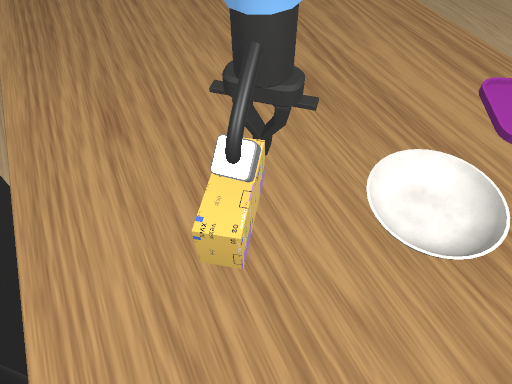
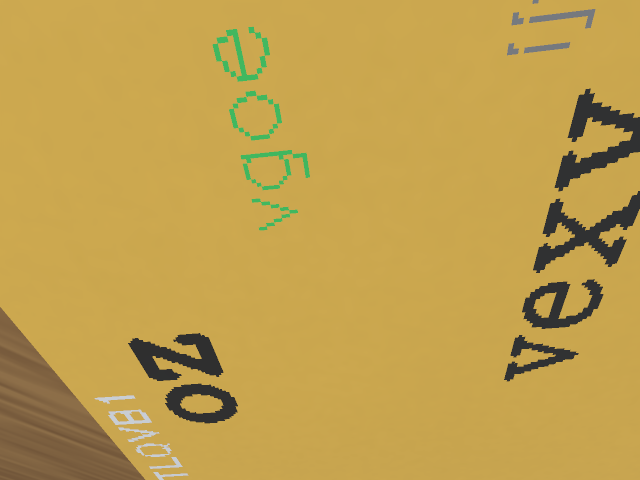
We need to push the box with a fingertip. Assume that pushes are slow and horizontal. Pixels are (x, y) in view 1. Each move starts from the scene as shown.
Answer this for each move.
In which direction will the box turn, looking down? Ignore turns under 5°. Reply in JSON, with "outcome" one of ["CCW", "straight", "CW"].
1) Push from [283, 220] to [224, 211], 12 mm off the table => {"outcome": "CW"}
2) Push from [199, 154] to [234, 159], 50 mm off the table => {"outcome": "CW"}
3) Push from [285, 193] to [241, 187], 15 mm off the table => {"outcome": "CCW"}
